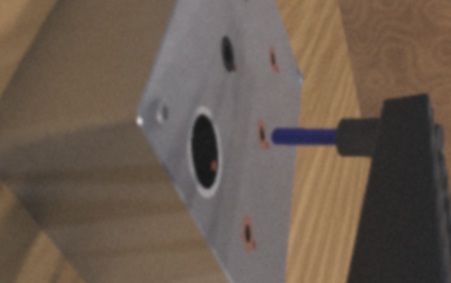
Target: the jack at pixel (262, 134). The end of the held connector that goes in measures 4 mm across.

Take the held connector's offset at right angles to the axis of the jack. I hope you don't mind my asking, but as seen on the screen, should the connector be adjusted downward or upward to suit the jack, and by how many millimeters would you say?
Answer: Upward, 1.0 mm
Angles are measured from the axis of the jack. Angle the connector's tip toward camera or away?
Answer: toward
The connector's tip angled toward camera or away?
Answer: away
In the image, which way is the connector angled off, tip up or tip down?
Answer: Tip up
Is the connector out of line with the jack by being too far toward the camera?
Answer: Yes
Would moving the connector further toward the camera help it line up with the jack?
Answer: No
